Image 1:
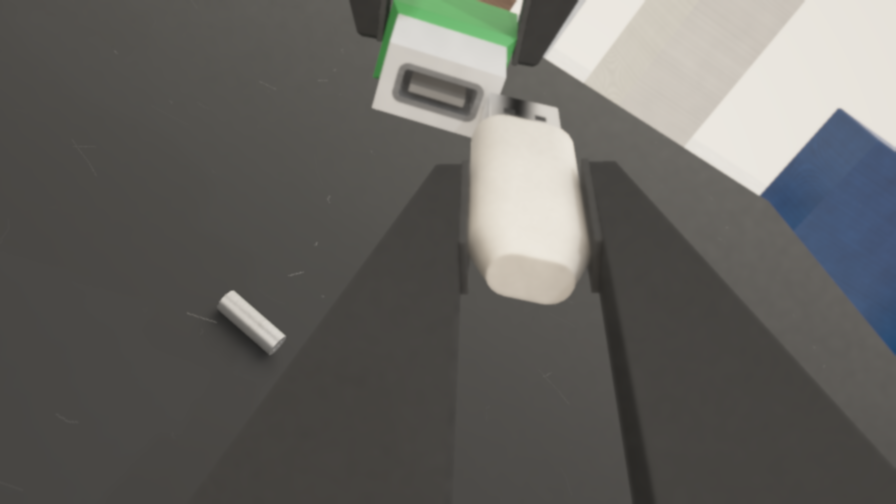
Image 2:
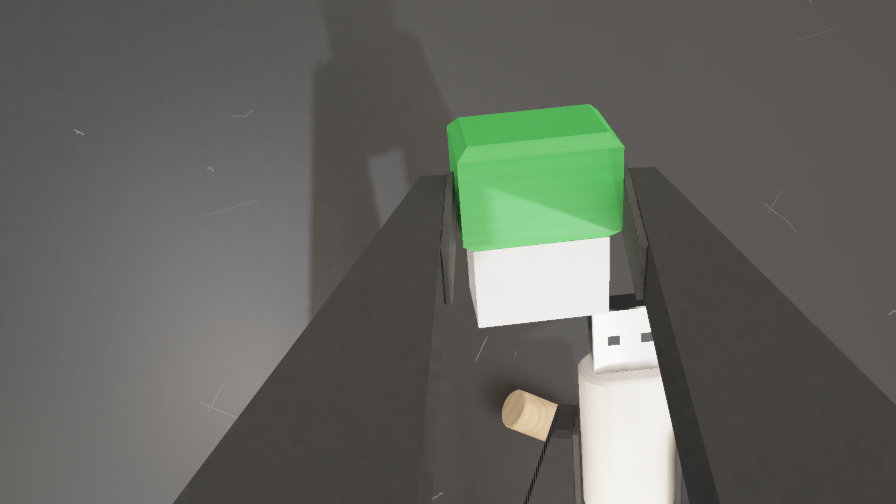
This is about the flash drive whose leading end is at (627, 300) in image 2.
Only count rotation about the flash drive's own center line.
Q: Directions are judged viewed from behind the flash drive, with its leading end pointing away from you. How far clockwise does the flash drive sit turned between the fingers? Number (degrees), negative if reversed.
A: 16
